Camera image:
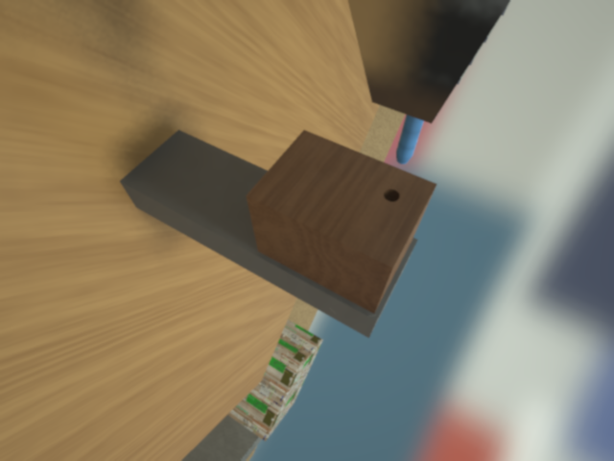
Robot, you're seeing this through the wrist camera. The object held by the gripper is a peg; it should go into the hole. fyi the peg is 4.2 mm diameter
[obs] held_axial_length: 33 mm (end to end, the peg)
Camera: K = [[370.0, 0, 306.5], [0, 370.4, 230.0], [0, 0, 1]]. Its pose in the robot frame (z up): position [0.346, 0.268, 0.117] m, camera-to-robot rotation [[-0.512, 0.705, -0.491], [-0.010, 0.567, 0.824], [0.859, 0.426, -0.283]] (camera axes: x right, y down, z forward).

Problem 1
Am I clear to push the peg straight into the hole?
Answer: Yes. It's lined up and straight, so push it straight in.
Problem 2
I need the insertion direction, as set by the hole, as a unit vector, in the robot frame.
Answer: [-0.02, 1.00, 0.00]
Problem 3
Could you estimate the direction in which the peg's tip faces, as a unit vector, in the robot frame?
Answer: [-0.02, 1.00, 0.00]
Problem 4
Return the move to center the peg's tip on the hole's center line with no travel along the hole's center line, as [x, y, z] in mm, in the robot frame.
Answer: [0.0, 0.0, 0.0]
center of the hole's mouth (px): (391, 195)
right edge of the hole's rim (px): (399, 197)
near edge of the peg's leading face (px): (401, 164)
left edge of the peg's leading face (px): (396, 158)
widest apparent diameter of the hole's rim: 16 px
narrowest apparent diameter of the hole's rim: 12 px
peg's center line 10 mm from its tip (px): (411, 129)
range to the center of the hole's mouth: 11.0 cm
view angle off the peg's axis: 46 degrees
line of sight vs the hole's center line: 41 degrees
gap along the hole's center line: 14.2 mm
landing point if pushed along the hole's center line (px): (391, 195)
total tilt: 0 degrees
